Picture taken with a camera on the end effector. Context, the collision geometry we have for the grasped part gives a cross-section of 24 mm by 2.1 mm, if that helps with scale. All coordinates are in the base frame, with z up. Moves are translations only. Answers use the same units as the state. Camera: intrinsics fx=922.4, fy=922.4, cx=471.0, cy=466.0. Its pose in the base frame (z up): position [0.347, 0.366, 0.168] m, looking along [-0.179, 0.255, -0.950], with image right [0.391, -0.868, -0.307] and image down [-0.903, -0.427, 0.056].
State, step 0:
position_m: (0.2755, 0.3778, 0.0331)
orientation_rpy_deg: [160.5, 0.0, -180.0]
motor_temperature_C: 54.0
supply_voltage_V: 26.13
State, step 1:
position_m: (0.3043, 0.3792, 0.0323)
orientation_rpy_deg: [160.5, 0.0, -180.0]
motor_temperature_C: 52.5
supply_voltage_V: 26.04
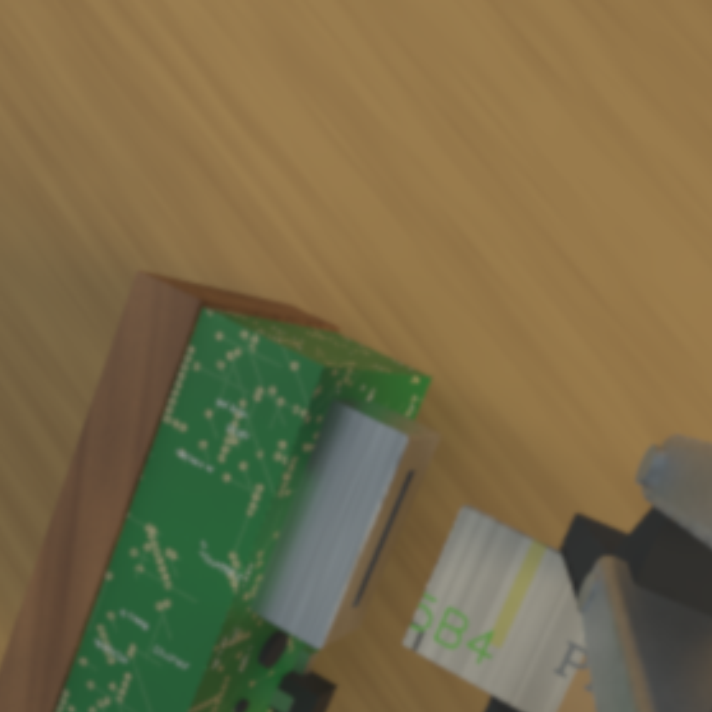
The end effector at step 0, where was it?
(0.2755, 0.3778, 0.0331)

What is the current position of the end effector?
(0.3043, 0.3792, 0.0323)

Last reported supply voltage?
26.04 V
